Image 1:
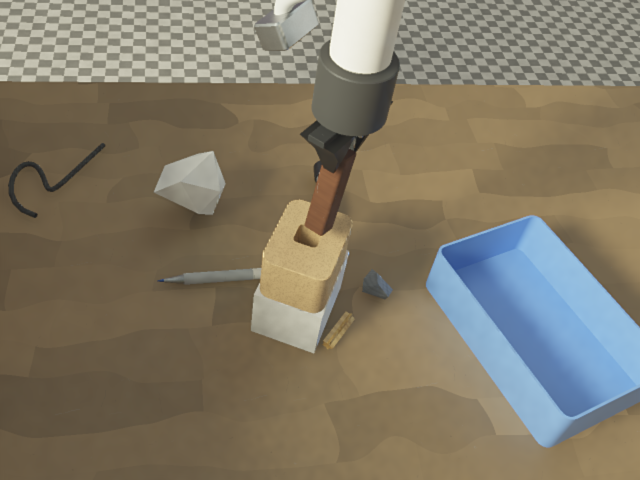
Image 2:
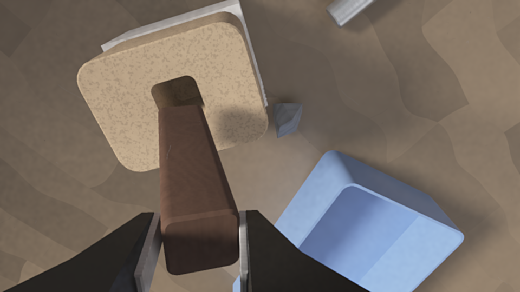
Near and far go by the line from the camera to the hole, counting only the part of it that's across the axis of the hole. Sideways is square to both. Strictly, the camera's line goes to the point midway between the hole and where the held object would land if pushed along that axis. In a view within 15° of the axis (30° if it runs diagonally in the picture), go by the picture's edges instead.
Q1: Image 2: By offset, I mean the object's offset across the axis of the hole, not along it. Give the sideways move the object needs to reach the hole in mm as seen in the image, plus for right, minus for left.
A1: -5.6 mm
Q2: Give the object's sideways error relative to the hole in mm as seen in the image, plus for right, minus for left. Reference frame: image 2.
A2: +5.6 mm
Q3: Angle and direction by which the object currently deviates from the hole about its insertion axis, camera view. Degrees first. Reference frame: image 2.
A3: 17.1° clockwise
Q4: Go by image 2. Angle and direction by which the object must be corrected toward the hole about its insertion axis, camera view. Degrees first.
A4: 17.1° counterclockwise
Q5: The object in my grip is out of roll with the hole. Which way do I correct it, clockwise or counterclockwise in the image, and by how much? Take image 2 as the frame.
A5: Counterclockwise, by 17.1°.
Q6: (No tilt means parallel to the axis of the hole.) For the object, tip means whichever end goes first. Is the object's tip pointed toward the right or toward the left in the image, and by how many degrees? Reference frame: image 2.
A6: Toward the left, 10.7°
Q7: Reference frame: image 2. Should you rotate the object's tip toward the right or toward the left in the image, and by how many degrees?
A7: Toward the right, 10.7°
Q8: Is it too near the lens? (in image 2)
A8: No
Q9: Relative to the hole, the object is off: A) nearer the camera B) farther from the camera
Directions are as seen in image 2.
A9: B
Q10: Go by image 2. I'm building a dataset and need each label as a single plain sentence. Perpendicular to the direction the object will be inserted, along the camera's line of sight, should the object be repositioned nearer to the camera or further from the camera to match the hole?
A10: It should be repositioned nearer to the camera.
